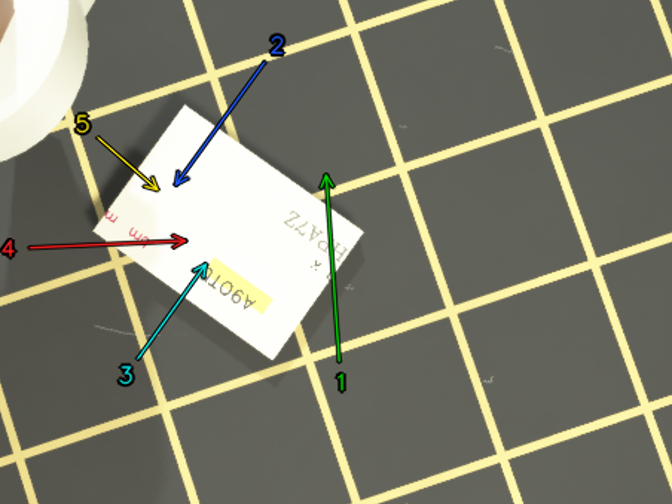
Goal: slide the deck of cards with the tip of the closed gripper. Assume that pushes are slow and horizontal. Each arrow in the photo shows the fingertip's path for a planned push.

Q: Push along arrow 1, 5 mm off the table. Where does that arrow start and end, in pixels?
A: From (339, 361) to (326, 175)

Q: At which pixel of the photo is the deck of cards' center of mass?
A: (228, 233)

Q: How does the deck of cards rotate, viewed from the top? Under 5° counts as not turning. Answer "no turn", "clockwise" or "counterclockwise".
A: counterclockwise
